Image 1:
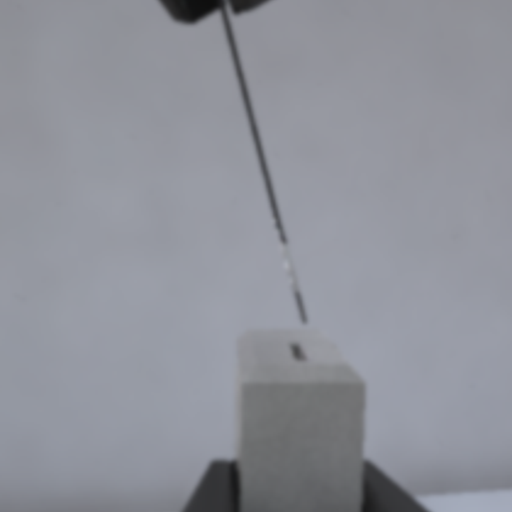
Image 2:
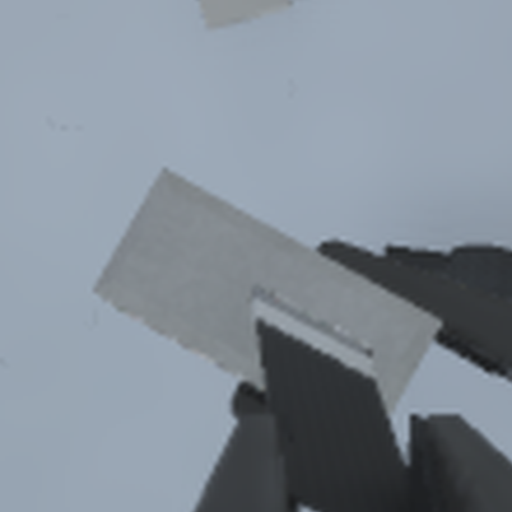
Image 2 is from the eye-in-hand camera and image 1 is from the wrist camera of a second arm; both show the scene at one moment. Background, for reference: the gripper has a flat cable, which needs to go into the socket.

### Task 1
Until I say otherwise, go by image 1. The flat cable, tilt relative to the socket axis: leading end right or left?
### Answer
Right
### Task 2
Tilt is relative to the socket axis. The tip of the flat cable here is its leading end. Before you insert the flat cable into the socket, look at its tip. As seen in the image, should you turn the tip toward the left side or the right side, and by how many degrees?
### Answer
The left side, 14.3 degrees
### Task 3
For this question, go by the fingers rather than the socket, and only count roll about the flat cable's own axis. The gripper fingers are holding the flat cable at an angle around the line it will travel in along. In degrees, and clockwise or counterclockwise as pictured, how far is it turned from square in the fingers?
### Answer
29.1 degrees, clockwise
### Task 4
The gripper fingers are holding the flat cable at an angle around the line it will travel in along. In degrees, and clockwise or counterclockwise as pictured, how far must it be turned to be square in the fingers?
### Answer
29.1 degrees, counterclockwise
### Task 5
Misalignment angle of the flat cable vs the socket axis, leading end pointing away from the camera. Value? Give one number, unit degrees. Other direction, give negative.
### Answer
17.3
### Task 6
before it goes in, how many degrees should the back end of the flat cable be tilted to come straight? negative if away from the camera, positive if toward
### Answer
-17.3°
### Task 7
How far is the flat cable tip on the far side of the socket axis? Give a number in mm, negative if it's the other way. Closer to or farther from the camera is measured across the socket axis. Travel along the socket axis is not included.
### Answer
0.3
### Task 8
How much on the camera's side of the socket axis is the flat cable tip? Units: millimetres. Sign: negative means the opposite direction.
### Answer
-0.3
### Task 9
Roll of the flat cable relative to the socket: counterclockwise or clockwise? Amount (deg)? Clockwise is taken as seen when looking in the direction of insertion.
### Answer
Counterclockwise, 0.1°
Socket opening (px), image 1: (298, 351)
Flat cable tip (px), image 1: (299, 304)
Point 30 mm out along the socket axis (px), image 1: (304, 95)
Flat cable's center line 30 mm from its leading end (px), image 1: (233, 51)
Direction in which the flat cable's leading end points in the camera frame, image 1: [0.27, 0.85, 0.46]
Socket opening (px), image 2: (312, 325)
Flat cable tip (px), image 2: (307, 318)
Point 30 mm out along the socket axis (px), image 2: (303, 288)
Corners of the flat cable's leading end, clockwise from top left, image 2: (253, 286), (363, 345), (360, 349), (250, 291)
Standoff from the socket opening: 5.7 mm
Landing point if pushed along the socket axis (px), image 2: (308, 324)
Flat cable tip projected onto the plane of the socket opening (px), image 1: (298, 350)
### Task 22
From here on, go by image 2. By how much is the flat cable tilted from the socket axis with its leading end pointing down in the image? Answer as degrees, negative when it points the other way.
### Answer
-21.6
